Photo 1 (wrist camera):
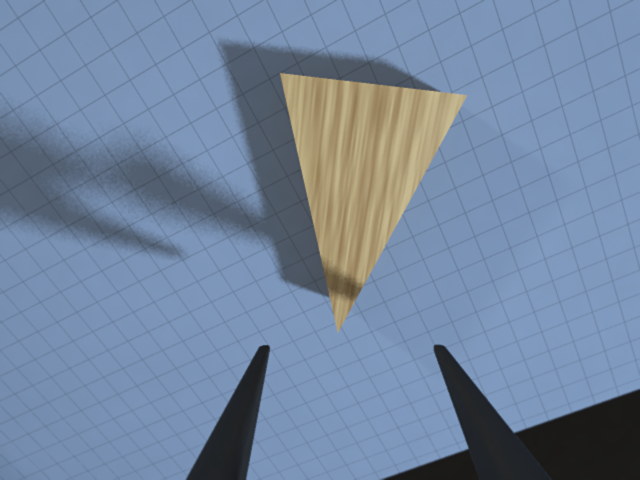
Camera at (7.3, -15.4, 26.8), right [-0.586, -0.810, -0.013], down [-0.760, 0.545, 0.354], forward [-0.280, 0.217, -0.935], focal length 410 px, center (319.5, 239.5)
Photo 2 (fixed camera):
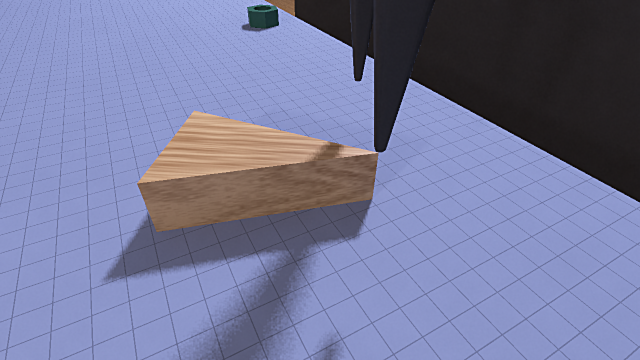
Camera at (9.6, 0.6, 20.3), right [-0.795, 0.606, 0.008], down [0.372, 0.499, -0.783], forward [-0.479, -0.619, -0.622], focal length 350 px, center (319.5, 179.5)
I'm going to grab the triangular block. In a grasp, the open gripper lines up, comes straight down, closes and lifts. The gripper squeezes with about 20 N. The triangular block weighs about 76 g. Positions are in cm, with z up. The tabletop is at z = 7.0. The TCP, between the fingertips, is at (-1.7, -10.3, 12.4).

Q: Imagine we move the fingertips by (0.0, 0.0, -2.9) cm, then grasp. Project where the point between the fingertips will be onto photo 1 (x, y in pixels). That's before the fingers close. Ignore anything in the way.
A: (347, 311)

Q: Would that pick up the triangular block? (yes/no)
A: yes

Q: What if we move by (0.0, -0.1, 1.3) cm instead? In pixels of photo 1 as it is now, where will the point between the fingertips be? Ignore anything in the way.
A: (356, 366)

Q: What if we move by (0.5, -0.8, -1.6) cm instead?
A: (358, 309)
